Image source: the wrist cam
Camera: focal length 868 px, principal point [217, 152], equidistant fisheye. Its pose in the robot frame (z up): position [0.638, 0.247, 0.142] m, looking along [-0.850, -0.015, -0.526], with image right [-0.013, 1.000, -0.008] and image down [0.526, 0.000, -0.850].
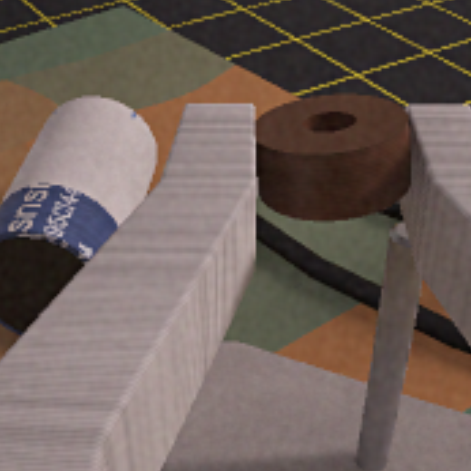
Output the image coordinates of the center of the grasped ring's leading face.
[335, 186]

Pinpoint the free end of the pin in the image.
[410, 230]

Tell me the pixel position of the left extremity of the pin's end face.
[395, 228]

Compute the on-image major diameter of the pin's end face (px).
29 px

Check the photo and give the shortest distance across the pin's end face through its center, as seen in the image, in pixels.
17 px

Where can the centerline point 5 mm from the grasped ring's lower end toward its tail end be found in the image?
[332, 151]

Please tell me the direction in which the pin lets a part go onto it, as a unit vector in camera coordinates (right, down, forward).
[0.01, 0.85, 0.53]

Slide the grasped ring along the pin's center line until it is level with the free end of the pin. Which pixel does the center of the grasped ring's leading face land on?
[328, 261]

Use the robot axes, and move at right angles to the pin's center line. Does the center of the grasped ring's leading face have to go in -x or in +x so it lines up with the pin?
-x

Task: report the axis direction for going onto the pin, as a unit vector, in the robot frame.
[0.00, 0.00, -1.00]

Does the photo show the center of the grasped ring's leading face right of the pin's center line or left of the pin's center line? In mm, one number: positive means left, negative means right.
11

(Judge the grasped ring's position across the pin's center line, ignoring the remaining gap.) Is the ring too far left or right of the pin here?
left

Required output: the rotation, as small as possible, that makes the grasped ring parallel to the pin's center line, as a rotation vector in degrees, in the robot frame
[-8, 9, 0]

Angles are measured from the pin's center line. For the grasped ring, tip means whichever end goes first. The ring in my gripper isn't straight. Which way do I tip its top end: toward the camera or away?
Toward the camera.

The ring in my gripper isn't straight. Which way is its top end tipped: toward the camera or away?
Away from the camera.

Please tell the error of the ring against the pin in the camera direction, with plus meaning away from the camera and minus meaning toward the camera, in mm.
-9 mm

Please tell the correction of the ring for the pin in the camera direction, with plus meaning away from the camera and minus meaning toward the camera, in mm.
+9 mm

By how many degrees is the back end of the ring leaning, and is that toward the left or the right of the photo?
9°, toward the left.

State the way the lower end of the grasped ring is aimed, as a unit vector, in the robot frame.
[0.15, 0.13, -0.98]

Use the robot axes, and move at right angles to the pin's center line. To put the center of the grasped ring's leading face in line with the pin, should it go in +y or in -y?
+y
